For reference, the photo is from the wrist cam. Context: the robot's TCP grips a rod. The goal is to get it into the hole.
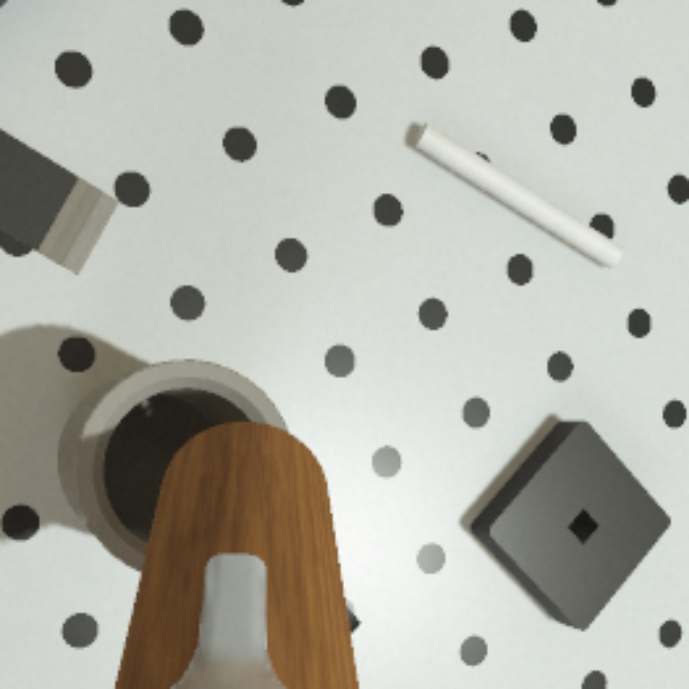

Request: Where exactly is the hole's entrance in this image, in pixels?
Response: (189, 471)
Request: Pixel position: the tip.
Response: (245, 495)
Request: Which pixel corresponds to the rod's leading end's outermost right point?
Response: (316, 500)
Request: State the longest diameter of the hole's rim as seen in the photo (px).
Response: 166
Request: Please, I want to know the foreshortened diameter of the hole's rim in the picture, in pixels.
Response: 164
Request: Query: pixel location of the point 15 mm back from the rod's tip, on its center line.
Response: (244, 532)
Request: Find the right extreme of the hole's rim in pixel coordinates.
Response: (269, 469)
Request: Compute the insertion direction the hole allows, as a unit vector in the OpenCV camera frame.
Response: [-0.34, -0.05, 0.94]
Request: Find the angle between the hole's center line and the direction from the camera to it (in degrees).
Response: 11
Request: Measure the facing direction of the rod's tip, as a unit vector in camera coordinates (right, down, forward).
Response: [-0.08, -0.39, 0.92]
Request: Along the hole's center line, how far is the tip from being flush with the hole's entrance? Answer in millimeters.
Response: Unclear from nearly end-on: about 0 to 11 mm. A side view would settle it.
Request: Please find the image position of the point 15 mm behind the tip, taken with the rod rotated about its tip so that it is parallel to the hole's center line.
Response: (267, 501)
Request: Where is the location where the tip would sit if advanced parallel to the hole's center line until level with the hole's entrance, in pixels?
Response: (237, 493)
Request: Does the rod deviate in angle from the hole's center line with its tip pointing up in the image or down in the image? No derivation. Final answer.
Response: Up
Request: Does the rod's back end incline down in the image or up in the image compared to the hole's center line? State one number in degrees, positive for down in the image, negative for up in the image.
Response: 20
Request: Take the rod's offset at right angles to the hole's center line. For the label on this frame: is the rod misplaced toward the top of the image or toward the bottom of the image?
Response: Bottom
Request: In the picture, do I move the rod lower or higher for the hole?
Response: Move it higher in the picture.
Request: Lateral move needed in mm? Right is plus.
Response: -9.0 mm
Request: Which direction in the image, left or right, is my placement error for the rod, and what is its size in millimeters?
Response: Right, 9.0 mm
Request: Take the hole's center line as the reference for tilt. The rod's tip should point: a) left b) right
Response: a
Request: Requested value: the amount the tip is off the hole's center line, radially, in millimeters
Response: 10.0
